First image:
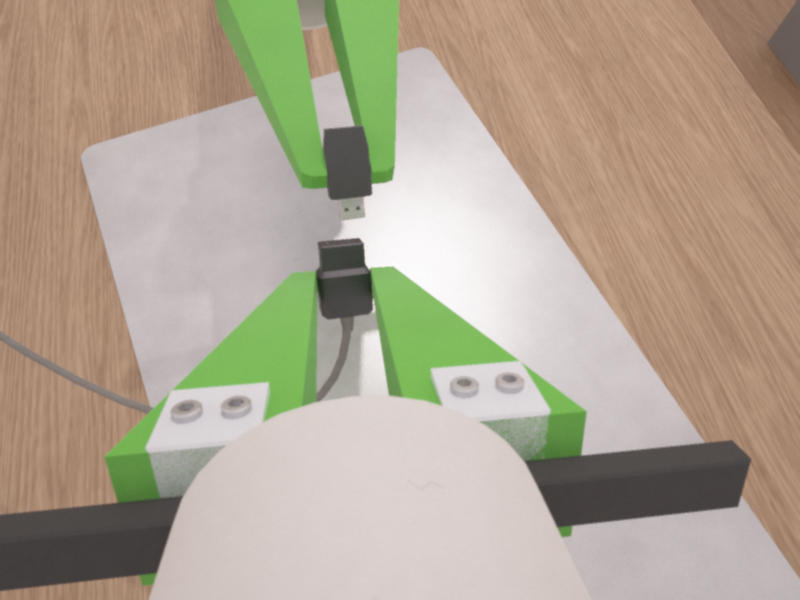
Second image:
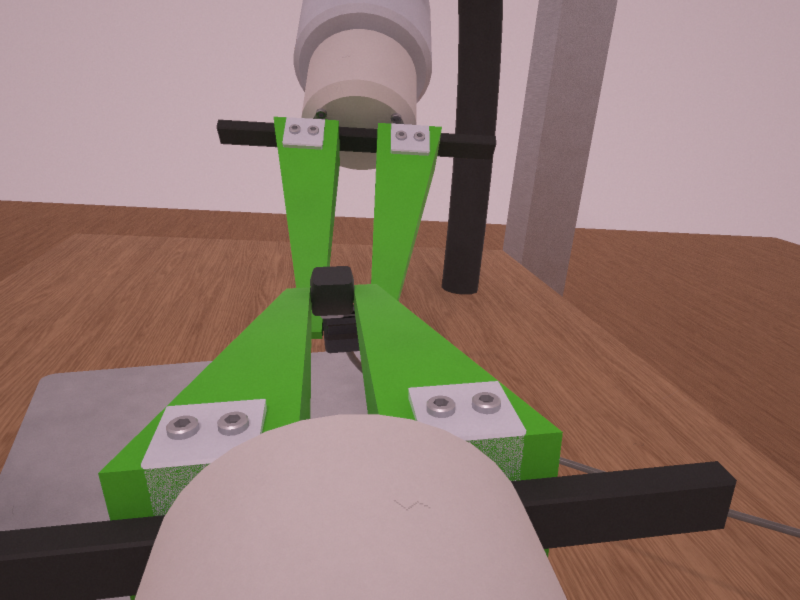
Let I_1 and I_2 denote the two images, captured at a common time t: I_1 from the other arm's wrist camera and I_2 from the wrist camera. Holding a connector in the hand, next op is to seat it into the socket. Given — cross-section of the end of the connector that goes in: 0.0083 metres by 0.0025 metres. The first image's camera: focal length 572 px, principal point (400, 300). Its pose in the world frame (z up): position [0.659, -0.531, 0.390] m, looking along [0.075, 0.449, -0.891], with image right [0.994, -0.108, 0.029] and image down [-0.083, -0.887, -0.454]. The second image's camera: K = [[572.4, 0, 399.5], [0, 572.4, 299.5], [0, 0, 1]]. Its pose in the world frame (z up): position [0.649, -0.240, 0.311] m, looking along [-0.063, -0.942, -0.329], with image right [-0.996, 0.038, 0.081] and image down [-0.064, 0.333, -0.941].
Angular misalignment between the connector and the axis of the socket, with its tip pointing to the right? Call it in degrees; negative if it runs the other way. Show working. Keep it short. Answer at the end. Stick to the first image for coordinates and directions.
Tip at (352, 218)
20 mm back along its center line: (346, 154)
If it were straight, that would be at (347, 154)
The difference has a component of 1.8 px to the left
At about 3.28 px/mm, that's 1.8 / 3.28 = 0.5 mm
Its tail end leans asin(0.5 / 20) = 1° that way, so its tip points to the right
Answer: 1
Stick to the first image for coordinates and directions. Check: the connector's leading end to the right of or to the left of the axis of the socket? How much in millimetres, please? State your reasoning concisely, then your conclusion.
Tip at (352, 218), socket at (340, 241)
Gap along the axis ≈ 6.4 mm
Pushed straight in, it lands at (354, 238)
Its miss has a component of 14.0 px to the right
Scale that way ≈ 3.15 px/mm
Offset = 14.0 / 3.15 = 4.4 mm
Answer: 4.4 mm right
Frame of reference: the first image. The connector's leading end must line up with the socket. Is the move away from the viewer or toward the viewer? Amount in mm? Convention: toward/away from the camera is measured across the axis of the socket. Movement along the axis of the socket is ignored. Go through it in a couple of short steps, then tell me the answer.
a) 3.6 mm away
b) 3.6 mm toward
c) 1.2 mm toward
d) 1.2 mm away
The first image: tip at (352, 218), socket at (340, 241)
The second image: tip at (332, 315), socket at (345, 314)
Let g be the gap along the axis, d the offset away from the first image's camera, and s the offset to the right in the first image
s ≈ 4.4 mm
In the first image it looks 7.1 mm out along the axis: 0.97 g + 0.23 d = 7.1
In the second image it looks -0.2 mm out along the axis: 0.43 g - 0.9 d + 0.07 s = -0.2
Solving: g = 6.5 mm, d = 3.6 mm
Answer: b
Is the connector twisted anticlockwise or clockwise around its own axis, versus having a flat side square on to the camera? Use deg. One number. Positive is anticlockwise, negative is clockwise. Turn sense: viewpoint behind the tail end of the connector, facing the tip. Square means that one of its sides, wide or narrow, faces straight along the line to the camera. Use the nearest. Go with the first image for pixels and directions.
8
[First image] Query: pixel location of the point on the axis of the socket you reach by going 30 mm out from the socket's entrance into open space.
(332, 143)
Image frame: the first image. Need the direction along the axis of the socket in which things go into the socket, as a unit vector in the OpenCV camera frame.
[0.05, 0.94, 0.33]
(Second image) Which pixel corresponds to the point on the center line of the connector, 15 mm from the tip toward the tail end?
(332, 295)
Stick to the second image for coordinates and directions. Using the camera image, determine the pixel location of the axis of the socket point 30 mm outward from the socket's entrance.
(345, 273)
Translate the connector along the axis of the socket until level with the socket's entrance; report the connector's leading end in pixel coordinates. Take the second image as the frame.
(332, 322)
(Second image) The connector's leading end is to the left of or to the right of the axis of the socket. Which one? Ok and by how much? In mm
4.8 mm left
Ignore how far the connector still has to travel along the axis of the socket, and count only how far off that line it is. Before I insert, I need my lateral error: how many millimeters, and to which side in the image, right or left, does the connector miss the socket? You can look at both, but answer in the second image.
4.8 mm, left
